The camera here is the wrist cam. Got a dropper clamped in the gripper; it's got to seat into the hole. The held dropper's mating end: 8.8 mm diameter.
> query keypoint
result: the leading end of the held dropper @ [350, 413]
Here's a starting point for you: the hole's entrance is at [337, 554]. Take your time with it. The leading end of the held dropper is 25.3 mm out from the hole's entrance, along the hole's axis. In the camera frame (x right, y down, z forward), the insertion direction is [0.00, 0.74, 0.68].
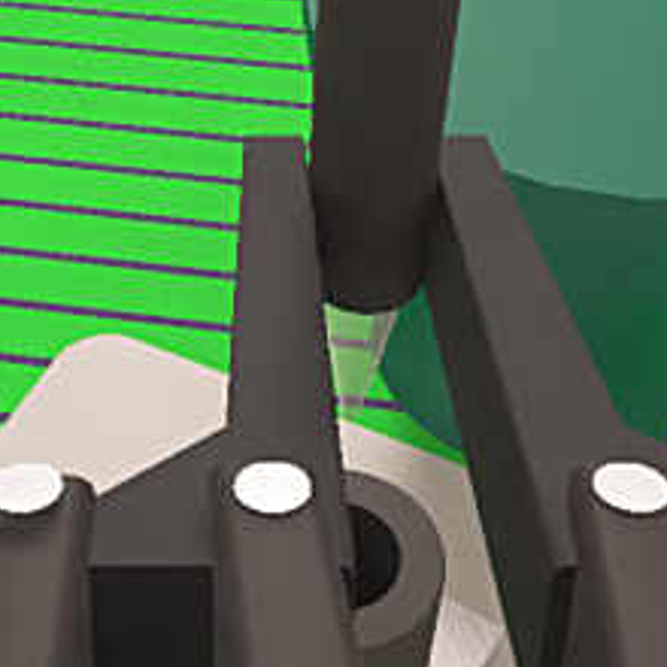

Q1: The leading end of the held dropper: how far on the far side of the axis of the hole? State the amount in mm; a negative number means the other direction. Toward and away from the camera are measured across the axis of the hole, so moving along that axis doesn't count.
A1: 1
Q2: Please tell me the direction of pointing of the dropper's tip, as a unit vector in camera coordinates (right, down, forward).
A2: [0.00, 0.74, 0.68]
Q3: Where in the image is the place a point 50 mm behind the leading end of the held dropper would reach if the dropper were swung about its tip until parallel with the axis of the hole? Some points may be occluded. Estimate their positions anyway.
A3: [385, 38]
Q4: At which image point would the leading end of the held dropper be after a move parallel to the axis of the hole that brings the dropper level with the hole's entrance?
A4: [337, 547]
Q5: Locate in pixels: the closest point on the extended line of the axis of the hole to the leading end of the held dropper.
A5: [349, 420]
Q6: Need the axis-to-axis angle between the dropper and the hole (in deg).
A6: 0 degrees
